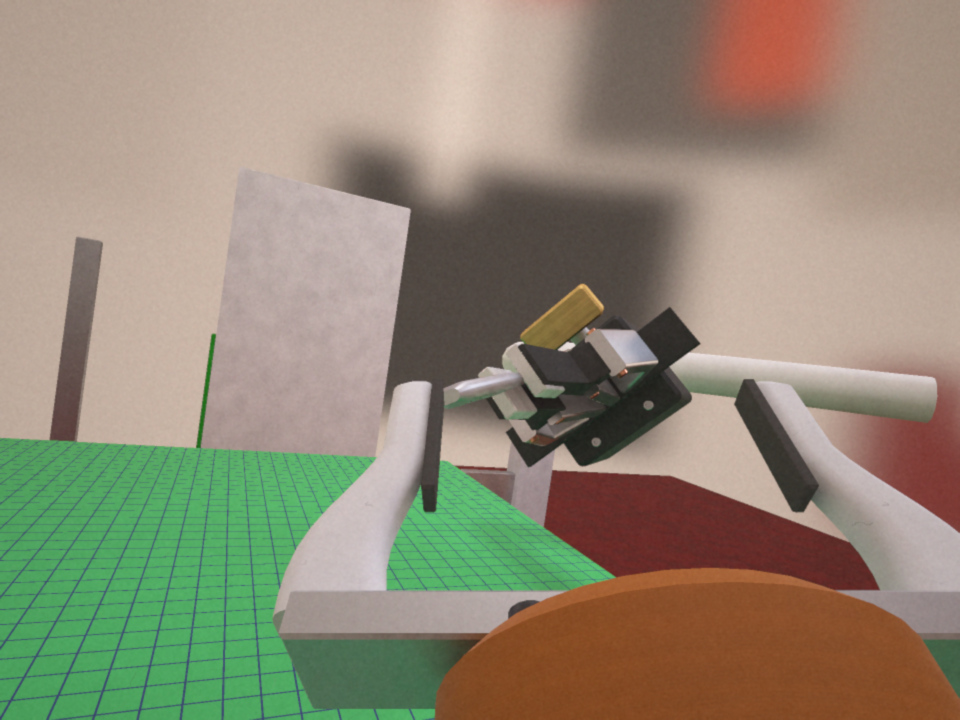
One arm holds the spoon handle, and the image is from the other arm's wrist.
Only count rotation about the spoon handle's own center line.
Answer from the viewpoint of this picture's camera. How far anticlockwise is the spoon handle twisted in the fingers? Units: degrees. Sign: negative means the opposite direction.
-16

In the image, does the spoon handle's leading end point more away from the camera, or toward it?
toward

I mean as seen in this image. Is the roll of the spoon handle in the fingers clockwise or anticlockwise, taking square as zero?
clockwise
